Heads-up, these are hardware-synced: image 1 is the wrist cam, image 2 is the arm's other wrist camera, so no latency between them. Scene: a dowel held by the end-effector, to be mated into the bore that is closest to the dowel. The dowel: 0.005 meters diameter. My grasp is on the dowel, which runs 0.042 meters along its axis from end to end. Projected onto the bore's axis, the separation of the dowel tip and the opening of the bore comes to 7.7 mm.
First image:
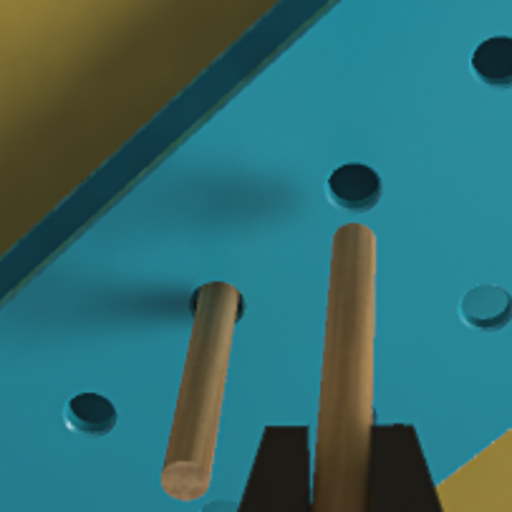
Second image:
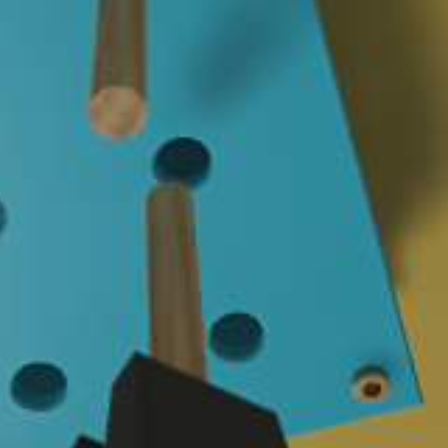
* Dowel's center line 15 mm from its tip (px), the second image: x=174, y=303
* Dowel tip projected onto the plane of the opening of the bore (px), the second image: x=168, y=157
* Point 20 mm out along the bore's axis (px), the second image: x=189, y=293
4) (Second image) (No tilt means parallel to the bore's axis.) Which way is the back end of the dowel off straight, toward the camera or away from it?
Toward the camera, by 2°.
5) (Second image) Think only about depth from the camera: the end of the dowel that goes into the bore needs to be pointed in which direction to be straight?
Toward the camera
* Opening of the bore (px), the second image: x=183, y=164
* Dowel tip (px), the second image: x=169, y=202
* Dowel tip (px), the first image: x=354, y=241
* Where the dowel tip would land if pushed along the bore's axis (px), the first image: x=354, y=201
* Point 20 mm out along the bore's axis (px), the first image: x=353, y=301
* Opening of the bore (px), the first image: x=353, y=188
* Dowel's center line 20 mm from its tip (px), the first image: x=347, y=372
